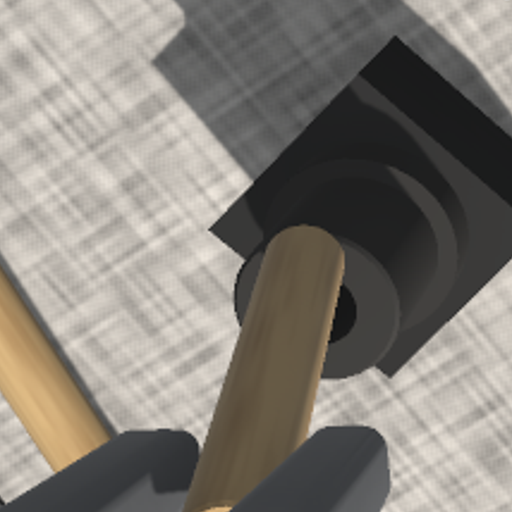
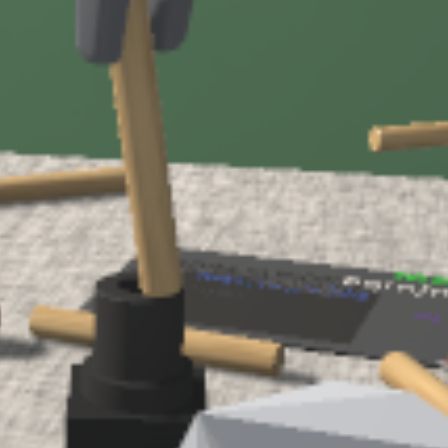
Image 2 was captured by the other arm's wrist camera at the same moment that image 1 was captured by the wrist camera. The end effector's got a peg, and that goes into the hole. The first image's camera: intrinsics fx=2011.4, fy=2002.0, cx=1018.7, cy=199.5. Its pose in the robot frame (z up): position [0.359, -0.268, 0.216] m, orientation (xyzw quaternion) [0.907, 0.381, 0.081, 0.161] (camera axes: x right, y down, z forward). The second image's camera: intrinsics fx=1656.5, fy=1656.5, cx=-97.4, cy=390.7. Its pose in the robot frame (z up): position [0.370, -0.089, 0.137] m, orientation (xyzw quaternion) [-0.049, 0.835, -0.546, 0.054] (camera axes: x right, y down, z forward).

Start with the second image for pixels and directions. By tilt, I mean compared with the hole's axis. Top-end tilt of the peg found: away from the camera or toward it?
The top end is tilted 9° toward the camera.

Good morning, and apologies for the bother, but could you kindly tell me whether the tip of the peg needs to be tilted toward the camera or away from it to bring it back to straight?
Toward

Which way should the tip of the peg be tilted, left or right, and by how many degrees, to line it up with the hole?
Left, 8 degrees

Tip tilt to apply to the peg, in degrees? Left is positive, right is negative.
+8°

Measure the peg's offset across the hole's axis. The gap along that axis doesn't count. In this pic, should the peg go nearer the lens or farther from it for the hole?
Farther

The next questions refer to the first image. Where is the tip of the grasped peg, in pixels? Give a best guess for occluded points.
(305, 259)

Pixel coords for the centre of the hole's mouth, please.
(315, 308)

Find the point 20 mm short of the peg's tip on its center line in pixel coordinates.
(282, 343)

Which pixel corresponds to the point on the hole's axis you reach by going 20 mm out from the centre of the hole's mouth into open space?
(246, 399)

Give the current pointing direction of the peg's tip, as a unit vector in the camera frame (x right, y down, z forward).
[-0.23, -0.34, 0.91]

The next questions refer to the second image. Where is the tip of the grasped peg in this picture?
(162, 288)

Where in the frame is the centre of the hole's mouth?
(139, 285)

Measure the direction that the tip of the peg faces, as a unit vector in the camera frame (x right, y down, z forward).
[0.19, 0.84, 0.50]

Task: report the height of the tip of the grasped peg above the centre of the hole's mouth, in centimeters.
0.08

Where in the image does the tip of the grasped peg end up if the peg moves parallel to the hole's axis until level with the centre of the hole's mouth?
(162, 292)

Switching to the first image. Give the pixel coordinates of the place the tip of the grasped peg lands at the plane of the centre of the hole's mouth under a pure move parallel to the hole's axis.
(307, 256)

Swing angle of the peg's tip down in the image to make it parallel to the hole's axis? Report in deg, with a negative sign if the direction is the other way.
0

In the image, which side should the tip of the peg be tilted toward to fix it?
Right

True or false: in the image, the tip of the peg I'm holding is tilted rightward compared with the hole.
False
